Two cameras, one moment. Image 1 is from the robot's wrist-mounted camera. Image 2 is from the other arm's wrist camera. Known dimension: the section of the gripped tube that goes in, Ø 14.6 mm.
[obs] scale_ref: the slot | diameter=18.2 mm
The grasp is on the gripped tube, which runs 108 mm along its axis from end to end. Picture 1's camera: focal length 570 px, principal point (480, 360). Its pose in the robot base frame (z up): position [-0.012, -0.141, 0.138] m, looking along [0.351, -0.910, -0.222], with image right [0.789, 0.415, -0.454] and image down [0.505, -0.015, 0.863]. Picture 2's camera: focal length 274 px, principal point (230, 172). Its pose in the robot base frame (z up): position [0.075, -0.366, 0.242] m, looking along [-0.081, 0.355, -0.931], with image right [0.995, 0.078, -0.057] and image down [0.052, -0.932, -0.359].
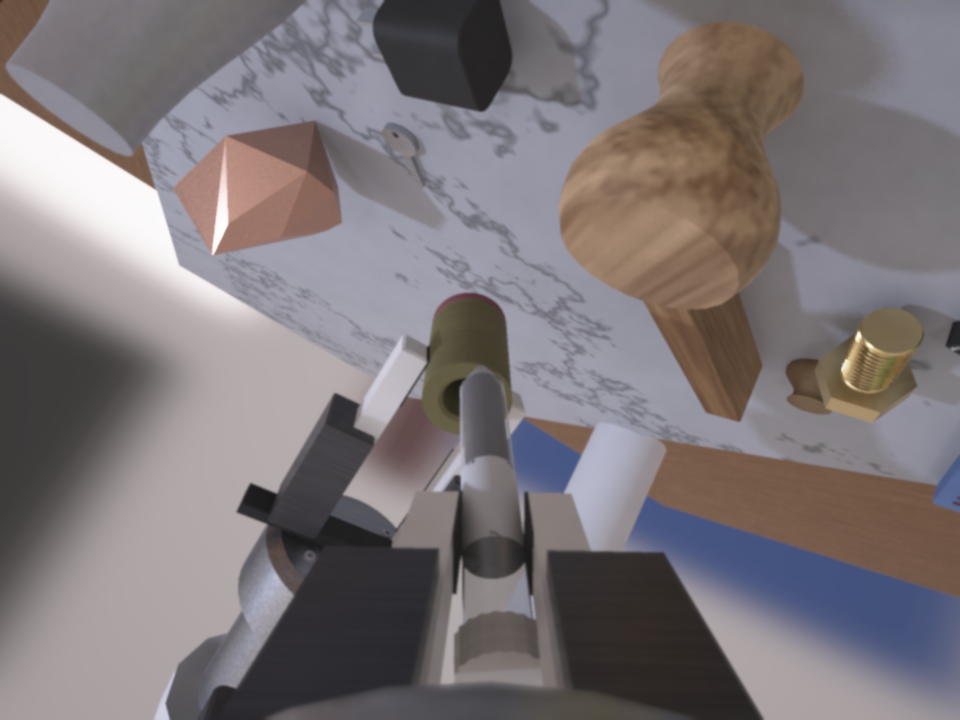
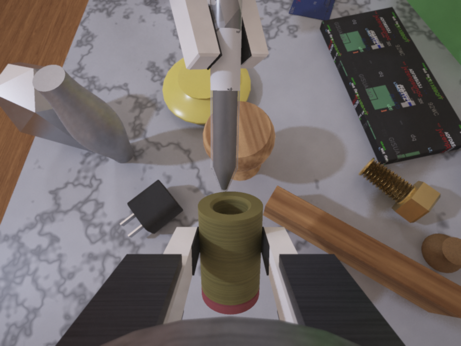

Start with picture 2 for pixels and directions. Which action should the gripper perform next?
Swing the gripped tube's back end 2 degrees toward the camera, pivoting on its tip. Shift the gripped tube 3 mm right and 15 mm toward the camera. Then push it straight in.
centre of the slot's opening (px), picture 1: (466, 400)
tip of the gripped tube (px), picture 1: (481, 369)
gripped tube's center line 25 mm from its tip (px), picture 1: (483, 412)
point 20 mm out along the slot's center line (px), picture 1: (465, 437)
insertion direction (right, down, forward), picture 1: [0.00, -0.54, 0.84]
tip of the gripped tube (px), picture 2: (224, 190)
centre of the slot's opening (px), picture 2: (230, 204)
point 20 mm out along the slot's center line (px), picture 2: (230, 167)
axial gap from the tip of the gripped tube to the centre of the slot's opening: 1 mm
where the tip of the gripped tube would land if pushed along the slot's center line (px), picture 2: (224, 192)
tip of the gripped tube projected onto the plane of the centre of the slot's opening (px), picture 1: (481, 367)

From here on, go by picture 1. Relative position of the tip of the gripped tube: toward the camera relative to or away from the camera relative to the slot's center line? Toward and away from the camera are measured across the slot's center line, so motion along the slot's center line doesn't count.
toward

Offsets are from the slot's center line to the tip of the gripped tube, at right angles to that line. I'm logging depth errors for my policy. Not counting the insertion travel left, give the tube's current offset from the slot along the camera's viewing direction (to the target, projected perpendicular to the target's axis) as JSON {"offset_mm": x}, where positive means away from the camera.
{"offset_mm": -15}
